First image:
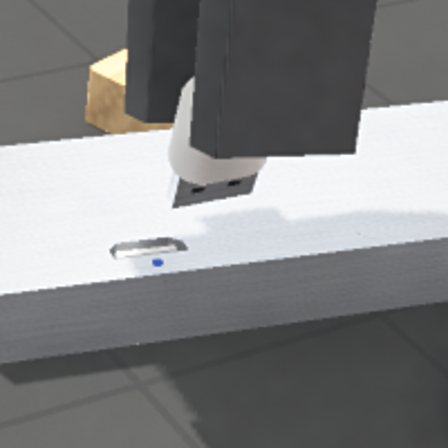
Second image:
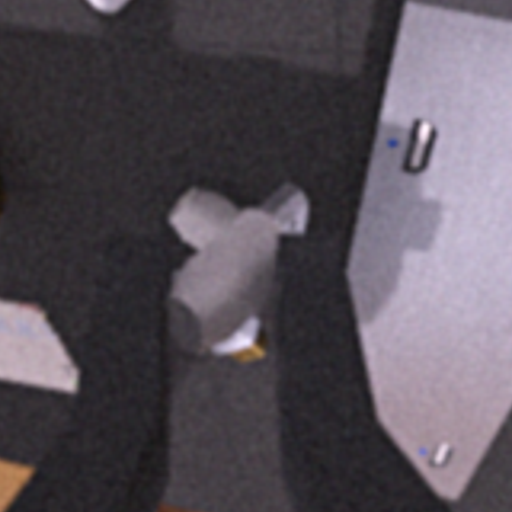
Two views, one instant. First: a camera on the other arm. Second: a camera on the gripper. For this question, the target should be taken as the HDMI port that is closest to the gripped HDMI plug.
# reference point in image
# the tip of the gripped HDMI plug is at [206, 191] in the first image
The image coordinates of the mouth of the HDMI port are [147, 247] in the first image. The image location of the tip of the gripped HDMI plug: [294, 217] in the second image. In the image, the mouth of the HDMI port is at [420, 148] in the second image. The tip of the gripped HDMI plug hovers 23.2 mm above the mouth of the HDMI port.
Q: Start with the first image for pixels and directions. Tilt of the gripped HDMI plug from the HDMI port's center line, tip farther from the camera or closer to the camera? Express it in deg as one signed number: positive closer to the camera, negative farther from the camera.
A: -20
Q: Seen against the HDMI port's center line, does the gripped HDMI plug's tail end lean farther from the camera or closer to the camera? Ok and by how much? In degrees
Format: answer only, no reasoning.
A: 20 deg closer
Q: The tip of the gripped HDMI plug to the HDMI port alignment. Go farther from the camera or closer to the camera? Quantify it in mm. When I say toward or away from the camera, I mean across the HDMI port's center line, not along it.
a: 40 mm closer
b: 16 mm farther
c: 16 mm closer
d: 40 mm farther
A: b
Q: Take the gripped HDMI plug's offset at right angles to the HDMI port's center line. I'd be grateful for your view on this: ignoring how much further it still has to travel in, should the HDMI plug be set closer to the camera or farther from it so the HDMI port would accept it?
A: farther
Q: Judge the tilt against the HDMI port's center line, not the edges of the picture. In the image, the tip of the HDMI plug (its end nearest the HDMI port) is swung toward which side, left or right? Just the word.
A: left
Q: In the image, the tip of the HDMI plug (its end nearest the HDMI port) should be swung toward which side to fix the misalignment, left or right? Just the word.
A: right
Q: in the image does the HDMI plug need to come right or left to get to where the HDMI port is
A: left
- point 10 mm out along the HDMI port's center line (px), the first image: [153, 200]
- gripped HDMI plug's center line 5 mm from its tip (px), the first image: [212, 172]
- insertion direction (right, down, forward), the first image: [-0.07, 0.80, 0.59]
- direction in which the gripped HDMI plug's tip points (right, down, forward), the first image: [-0.09, 0.54, 0.84]
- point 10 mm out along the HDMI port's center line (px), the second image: [412, 185]
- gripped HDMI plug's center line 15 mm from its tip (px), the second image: [242, 268]
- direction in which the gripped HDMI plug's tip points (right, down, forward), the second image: [0.60, -0.47, 0.65]
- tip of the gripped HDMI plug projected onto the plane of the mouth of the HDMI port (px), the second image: [323, 129]
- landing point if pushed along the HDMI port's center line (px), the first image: [189, 306]
